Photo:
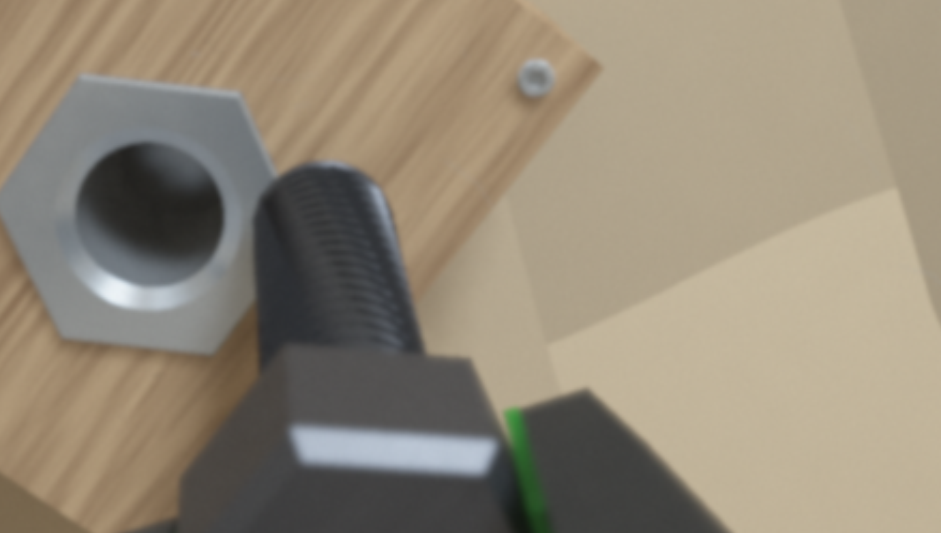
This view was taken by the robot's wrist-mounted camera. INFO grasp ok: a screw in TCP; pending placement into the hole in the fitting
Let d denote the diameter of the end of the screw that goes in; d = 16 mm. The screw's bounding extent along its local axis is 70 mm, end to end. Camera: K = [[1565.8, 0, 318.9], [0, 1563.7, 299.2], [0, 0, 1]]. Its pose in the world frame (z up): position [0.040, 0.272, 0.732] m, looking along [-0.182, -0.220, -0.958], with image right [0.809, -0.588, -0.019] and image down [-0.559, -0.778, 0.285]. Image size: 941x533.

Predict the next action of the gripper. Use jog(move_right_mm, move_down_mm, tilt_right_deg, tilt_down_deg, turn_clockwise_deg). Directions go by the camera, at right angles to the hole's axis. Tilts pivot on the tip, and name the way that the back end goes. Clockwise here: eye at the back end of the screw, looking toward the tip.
jog(-20.1, 0.6, -4, -9, 0)

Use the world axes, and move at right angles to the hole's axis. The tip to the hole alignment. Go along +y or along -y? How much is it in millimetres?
+y, 11.4 mm

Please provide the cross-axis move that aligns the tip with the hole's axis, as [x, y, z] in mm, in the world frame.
[-16.6, 11.4, 0.0]

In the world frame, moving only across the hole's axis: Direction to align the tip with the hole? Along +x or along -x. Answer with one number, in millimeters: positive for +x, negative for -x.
-16.6

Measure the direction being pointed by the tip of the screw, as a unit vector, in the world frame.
[0.03, 0.16, -0.99]

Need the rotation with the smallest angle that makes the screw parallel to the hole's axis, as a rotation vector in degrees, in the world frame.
[-9, 2, 0]

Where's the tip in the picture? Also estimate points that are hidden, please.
(322, 222)

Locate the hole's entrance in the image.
(147, 219)

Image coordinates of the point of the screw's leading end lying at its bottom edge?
(322, 281)

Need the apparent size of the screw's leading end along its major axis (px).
129 px

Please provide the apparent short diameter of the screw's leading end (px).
118 px

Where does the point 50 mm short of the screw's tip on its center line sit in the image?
(354, 452)

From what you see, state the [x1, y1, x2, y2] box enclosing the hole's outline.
[71, 144, 223, 293]

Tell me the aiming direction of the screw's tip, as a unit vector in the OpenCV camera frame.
[-0.05, -0.43, 0.90]

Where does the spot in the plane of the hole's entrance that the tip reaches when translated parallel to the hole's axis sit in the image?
(323, 215)

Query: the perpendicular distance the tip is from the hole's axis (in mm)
20.1 mm
